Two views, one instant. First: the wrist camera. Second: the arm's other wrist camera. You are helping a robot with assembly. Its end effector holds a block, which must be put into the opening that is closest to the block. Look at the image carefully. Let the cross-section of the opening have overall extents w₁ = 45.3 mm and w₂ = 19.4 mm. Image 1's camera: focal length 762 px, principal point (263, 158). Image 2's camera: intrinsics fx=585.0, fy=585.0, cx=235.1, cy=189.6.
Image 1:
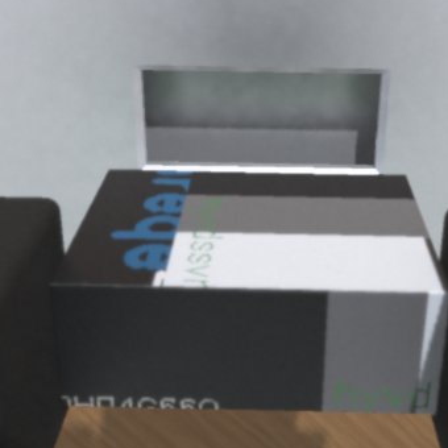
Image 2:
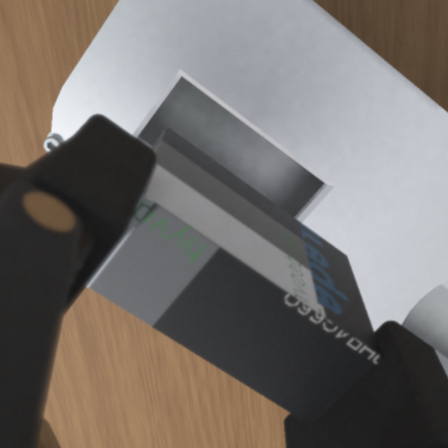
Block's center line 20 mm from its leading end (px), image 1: (252, 297)
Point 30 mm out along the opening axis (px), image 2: (230, 213)
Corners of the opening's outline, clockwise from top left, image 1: (139, 71), (383, 75), (376, 172), (144, 167)
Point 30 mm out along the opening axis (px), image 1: (257, 188)
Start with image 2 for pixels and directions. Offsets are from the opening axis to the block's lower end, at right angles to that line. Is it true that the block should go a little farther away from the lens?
Yes
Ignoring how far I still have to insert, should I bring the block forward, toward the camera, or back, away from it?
I should bring it back.
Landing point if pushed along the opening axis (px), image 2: (236, 158)
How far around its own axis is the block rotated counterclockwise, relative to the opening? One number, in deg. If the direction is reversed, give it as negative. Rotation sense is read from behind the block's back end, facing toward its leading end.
0
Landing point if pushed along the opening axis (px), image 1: (260, 131)
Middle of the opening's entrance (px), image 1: (260, 123)
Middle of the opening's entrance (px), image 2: (232, 163)
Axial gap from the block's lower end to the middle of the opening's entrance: 38 mm
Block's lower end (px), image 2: (234, 224)
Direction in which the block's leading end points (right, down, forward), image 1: [0.02, -0.38, 0.92]
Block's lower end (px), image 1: (256, 221)
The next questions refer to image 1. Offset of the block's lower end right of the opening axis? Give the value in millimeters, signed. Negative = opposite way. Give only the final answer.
0
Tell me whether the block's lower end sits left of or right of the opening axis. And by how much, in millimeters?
0 mm
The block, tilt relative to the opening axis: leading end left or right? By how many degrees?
0°
